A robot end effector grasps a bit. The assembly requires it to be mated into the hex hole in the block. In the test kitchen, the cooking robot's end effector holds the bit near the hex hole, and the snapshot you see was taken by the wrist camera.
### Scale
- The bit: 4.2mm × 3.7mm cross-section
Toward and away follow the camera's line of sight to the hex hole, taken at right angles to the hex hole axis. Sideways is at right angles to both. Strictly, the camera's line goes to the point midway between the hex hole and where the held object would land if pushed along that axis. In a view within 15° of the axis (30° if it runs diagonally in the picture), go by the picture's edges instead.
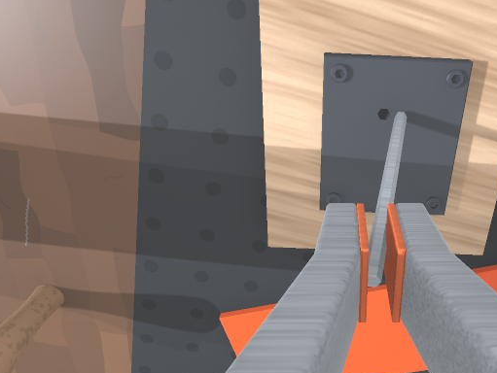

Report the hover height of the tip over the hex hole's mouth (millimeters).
1.9 mm
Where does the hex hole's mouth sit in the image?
(383, 114)
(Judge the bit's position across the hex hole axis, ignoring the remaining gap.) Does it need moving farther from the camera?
No.
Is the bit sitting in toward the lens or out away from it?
out
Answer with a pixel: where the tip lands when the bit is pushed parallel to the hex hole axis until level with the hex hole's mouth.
(400, 115)
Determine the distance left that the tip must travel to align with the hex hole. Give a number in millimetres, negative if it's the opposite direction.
5.2
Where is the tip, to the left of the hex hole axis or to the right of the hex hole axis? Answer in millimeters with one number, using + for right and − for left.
5.2
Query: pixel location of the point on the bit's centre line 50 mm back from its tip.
(386, 199)
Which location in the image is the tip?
(400, 116)
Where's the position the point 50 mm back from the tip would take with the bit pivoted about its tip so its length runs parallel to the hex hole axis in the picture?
(426, 170)
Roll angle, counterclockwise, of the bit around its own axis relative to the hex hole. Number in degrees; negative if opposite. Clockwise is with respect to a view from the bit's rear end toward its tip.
2.6
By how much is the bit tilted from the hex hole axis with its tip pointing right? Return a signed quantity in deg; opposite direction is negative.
14.3
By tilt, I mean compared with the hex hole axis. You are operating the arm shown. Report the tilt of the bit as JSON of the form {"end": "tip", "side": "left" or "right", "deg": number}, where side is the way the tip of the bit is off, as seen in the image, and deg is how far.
{"end": "tip", "side": "right", "deg": 14.3}
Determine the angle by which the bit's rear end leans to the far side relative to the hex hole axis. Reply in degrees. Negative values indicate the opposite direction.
4.7
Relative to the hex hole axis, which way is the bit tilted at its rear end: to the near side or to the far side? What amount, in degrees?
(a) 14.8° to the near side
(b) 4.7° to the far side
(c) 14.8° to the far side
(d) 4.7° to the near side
b
